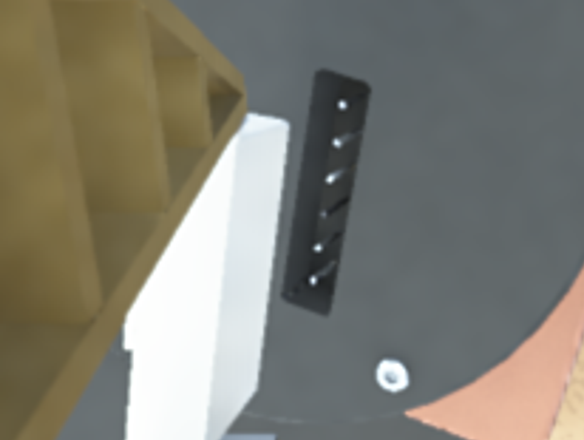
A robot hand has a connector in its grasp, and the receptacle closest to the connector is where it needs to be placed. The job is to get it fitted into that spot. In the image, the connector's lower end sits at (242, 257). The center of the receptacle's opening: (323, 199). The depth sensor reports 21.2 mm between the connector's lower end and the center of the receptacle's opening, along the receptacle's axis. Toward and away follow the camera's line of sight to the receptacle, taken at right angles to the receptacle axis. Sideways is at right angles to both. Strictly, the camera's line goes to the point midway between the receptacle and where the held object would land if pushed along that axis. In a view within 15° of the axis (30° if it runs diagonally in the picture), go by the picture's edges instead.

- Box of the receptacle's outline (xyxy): [280, 65, 372, 318]
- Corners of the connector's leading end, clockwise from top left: (227, 109), (290, 121), (256, 392), (198, 381)
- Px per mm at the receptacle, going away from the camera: 5.5
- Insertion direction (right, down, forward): [0.32, -0.39, 0.86]
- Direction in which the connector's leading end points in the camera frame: [0.06, -0.29, 0.96]
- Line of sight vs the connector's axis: 20°
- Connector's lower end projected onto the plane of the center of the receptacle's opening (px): (311, 213)
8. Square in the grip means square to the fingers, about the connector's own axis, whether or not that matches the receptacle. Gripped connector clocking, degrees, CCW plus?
-10°
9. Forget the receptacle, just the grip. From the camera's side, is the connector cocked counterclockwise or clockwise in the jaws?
clockwise
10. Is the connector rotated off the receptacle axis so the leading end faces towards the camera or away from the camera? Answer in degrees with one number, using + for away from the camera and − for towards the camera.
17
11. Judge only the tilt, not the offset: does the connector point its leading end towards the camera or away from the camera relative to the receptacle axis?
Away
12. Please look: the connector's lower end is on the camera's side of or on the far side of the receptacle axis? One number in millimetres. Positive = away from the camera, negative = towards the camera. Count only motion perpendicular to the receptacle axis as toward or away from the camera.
3.2
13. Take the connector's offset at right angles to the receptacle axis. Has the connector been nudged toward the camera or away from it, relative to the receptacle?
Away from it
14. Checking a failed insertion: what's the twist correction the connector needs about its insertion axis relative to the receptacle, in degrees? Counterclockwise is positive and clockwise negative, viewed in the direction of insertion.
-5°
